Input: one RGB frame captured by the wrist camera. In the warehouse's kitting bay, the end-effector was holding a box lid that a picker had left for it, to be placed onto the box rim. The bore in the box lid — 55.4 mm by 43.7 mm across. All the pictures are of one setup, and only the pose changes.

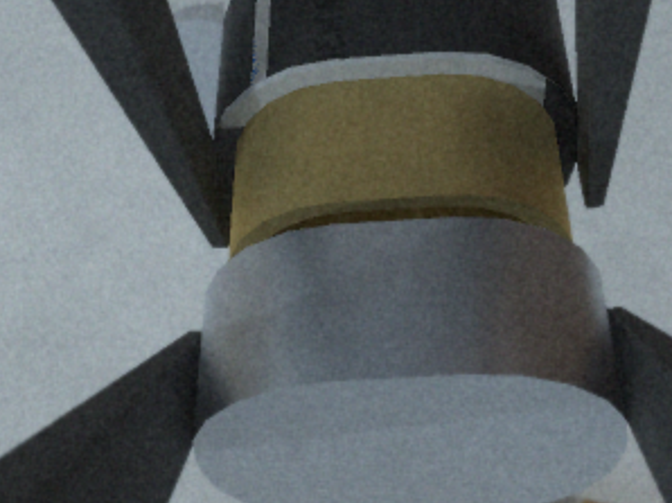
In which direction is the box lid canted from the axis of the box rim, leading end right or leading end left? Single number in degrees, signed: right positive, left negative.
0.0

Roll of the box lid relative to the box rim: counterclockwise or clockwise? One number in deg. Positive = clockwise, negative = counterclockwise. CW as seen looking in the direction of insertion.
0.0

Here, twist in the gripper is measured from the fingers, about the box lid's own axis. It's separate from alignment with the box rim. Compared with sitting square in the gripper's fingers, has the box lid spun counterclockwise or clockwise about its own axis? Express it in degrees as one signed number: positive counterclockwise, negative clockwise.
0.0
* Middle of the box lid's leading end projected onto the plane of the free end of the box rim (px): [401, 279]

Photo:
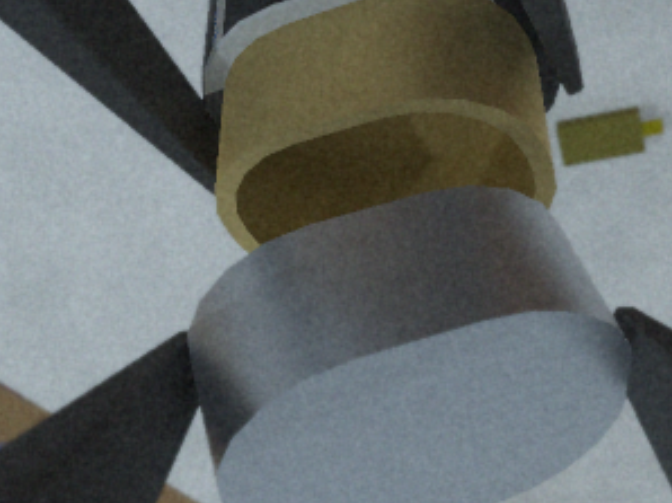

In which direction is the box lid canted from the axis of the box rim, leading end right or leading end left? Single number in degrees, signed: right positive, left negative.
-15.5

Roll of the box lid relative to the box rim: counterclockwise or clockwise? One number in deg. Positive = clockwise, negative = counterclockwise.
+18.2

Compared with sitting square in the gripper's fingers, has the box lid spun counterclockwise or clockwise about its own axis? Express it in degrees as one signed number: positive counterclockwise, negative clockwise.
+1.0
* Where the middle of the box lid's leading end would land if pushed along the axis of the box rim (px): [379, 223]

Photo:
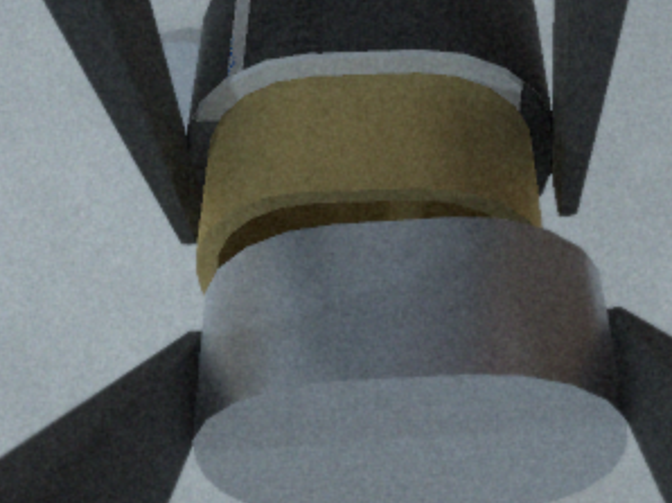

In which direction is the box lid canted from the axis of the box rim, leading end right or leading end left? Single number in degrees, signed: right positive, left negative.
-0.9

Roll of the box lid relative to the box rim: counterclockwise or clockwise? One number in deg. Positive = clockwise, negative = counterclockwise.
-2.2

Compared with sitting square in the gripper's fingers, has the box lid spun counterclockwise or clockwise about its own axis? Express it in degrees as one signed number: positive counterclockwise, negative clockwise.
0.0
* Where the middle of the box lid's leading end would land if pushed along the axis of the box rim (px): [402, 286]

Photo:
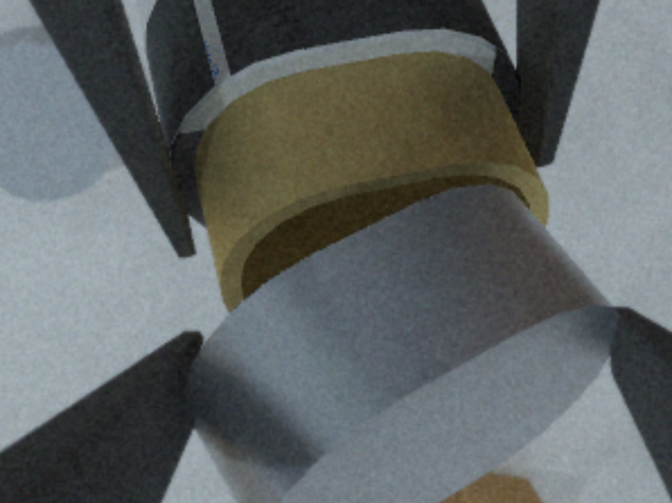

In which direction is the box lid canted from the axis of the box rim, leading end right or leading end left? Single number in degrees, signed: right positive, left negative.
-16.2

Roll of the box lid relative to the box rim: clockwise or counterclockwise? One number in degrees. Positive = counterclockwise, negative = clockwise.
+0.3

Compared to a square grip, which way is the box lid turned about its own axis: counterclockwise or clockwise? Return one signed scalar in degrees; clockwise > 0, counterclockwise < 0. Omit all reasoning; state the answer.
+6.2
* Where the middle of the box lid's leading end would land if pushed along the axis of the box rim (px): [346, 267]

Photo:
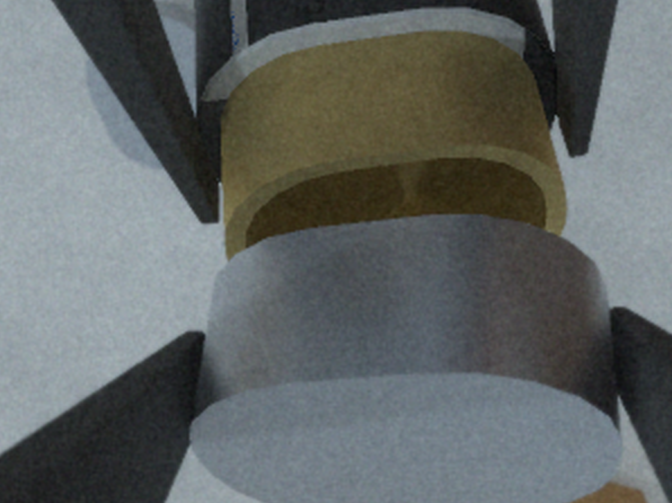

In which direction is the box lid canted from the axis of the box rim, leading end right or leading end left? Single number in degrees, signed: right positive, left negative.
+9.1

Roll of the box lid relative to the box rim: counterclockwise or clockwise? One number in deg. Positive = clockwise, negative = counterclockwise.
-10.3

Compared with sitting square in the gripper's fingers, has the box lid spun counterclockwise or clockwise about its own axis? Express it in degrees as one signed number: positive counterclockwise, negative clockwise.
+10.3
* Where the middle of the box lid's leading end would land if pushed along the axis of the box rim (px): [398, 249]

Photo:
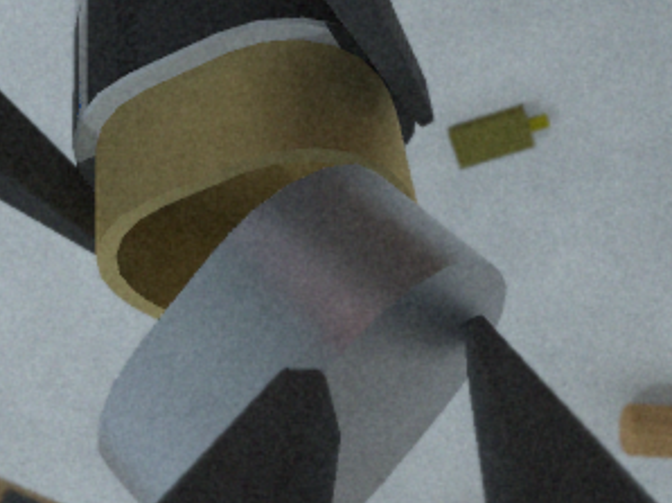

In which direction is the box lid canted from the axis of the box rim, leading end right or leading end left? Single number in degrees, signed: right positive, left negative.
-34.7

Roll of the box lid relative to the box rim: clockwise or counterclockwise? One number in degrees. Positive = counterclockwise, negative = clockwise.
+5.2

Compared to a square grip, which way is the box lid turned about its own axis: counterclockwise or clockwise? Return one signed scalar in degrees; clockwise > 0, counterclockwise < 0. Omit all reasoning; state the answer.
-23.4
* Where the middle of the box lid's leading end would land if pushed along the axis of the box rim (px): [248, 236]

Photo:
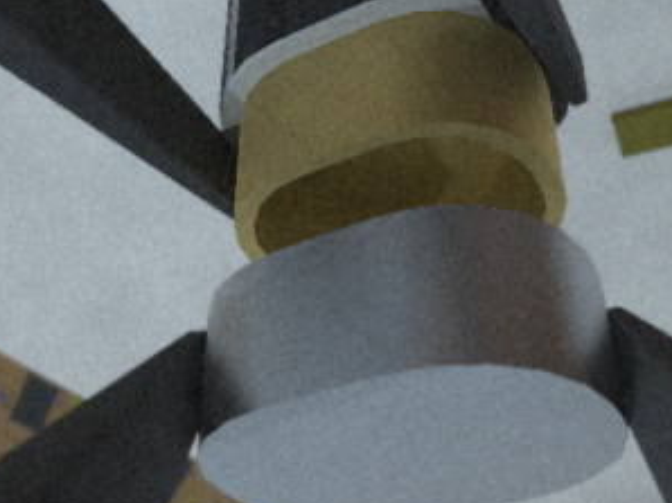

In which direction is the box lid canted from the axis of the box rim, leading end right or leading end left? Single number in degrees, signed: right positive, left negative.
-0.1

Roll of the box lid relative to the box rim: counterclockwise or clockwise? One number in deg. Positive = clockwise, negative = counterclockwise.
0.0

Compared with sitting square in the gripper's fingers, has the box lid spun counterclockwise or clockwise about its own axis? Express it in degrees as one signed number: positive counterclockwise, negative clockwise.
+24.4
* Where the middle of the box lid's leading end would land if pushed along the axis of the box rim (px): [398, 223]
